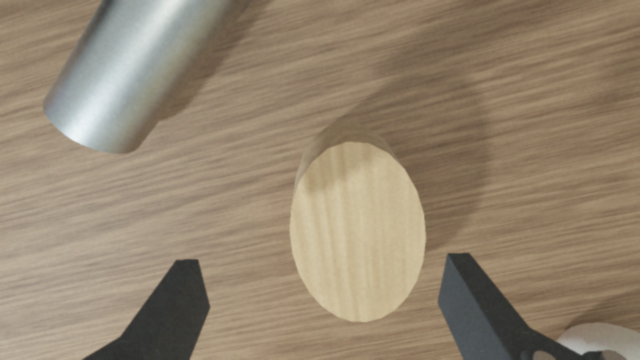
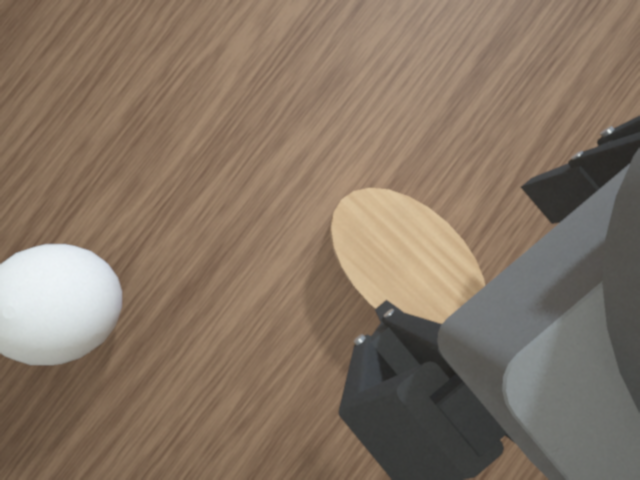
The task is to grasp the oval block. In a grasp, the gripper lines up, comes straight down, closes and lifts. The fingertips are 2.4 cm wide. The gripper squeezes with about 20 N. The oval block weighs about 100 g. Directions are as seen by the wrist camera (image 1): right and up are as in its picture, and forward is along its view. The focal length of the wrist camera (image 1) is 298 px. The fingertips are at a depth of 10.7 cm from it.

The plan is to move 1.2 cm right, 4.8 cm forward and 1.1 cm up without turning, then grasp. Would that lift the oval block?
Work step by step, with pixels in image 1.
Open fingertips: (264, 231) and (428, 227)
Their height above the table: 2.0 cm
Way in: clear.
The fingers overlap it by 1.2 cm from their tips.
Width at the pads: 6.4 cm
Once gripped, the pads press on it head-on.
Weight: about 100 g
Center of mass: (354, 227), 0.2 cm horizontally from the middle of where it's gripped
The pads can hold that.
Answer: Yes.
